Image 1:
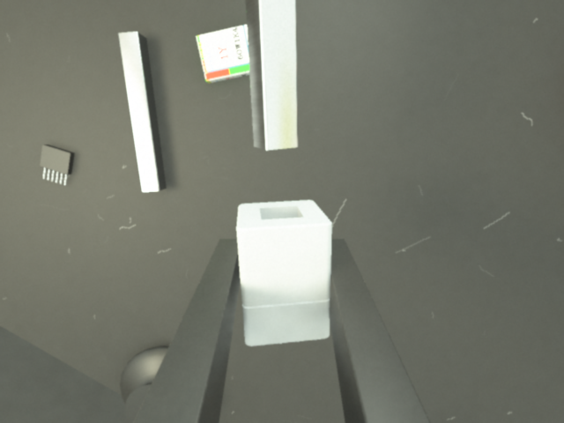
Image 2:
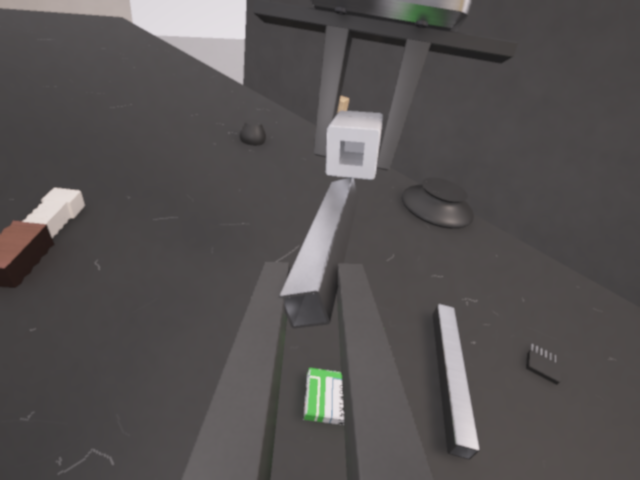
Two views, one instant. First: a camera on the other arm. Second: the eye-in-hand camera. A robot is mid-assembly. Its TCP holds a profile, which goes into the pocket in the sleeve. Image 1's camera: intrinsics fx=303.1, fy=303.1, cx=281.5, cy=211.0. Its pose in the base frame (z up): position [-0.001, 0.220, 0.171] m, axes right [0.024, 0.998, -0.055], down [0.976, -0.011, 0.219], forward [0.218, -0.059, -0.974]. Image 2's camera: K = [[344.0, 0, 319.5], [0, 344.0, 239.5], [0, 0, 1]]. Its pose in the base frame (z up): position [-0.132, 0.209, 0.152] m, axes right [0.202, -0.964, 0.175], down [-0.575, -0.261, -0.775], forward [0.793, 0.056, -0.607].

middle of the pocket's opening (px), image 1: [280, 212]
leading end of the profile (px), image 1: [275, 146]
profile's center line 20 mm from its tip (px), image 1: [272, 71]
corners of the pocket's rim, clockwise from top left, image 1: [259, 208], [297, 205], [304, 217], [261, 219]
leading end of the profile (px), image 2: [344, 190]
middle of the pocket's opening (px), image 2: [351, 153]
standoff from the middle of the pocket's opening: 17 mm
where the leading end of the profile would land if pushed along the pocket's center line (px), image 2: [349, 176]
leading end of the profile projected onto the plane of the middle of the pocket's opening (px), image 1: [277, 202]
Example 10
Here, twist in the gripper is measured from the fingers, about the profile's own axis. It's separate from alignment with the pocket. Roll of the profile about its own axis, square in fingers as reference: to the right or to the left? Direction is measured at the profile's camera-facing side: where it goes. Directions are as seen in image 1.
right
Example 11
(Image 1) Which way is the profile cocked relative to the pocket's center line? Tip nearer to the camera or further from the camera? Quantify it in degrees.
further, 2.9 degrees
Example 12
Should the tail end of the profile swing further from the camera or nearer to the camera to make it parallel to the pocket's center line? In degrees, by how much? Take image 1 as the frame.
further, 2.9 degrees
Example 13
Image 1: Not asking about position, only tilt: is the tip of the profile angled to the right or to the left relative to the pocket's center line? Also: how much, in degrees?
right, 0.1 degrees
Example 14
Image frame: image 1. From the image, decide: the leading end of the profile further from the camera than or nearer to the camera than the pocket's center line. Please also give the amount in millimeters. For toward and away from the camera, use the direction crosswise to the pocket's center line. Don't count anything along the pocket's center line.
further, 11 mm
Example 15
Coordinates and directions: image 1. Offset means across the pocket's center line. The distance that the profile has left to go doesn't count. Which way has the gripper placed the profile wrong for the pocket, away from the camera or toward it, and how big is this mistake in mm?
Away from the camera, 11 mm.
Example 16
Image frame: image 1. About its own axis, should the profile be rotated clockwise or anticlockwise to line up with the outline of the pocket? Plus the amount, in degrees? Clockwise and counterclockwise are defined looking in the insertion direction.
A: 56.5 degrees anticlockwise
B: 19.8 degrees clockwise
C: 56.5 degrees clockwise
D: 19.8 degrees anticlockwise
B
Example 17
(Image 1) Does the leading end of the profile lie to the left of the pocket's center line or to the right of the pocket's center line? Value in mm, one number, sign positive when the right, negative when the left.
-1
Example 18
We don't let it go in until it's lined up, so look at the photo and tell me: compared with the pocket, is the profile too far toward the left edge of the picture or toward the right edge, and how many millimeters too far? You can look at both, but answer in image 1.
Toward the left edge, 1 mm
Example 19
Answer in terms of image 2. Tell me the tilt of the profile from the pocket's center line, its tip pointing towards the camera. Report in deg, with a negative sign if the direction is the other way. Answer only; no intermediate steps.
-2.9
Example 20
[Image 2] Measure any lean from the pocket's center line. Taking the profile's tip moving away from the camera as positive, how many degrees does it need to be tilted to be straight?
-2.9°
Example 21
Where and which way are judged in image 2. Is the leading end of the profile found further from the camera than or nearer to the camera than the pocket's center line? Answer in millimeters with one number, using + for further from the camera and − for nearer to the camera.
+11
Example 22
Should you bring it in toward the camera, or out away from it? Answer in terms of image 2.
In toward the camera
